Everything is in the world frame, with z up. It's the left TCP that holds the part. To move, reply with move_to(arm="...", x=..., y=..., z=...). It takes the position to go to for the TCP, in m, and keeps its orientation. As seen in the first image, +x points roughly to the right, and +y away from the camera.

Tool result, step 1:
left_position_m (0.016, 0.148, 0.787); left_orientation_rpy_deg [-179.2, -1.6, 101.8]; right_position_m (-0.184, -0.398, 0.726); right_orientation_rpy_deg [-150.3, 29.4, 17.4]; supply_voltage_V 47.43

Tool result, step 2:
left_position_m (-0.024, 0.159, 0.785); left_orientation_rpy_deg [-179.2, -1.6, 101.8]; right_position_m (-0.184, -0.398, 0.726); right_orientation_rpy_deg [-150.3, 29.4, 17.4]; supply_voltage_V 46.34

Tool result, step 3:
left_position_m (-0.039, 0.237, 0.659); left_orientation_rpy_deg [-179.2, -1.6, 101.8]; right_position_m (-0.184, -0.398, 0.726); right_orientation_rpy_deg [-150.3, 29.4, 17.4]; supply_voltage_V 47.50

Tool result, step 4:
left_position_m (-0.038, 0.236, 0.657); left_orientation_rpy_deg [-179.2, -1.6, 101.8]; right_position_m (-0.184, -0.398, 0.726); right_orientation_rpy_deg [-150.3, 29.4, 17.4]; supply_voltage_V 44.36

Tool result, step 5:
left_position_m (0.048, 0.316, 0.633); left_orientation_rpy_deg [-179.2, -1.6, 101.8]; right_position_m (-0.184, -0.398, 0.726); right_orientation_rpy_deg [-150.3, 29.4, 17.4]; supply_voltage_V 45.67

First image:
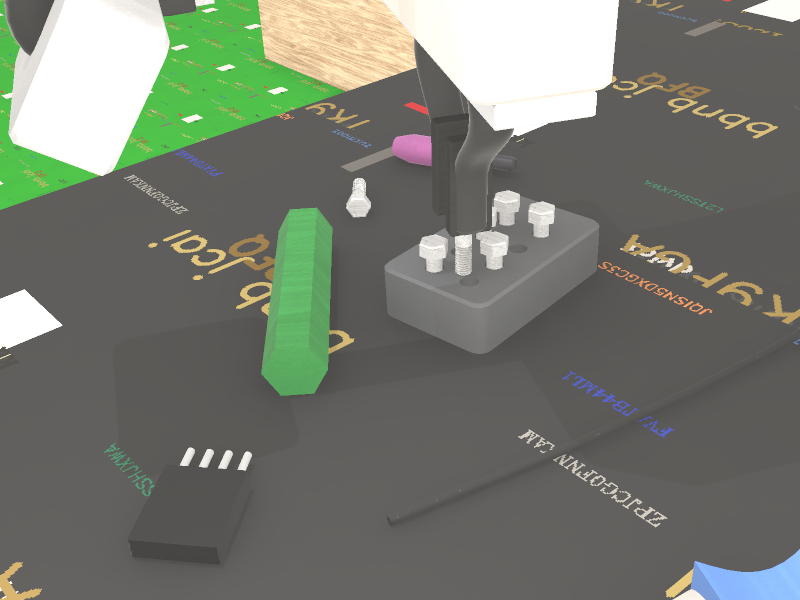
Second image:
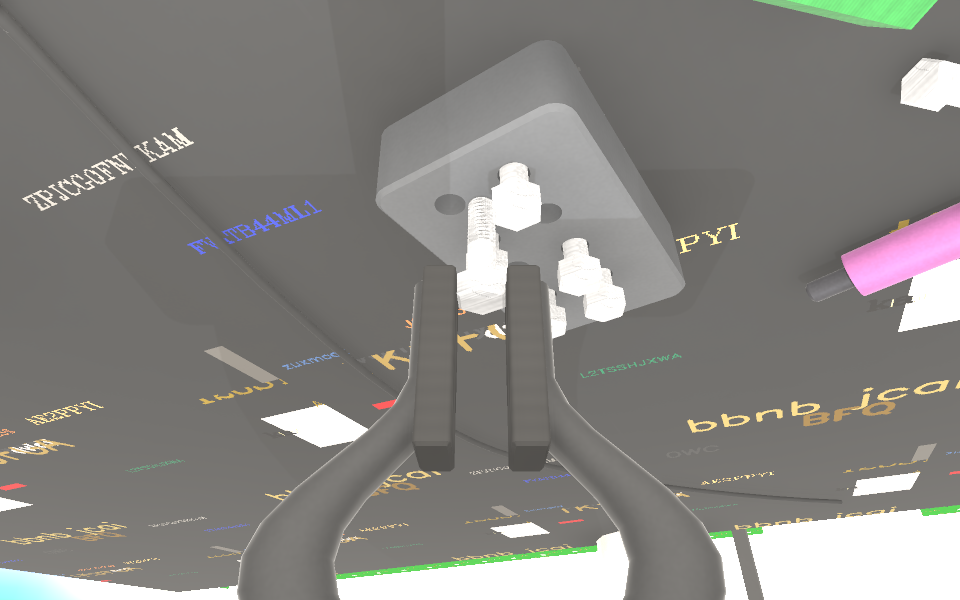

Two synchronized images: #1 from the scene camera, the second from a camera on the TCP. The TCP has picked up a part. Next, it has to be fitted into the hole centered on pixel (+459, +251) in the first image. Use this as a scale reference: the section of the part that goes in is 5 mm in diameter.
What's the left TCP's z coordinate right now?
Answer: 0.633 m
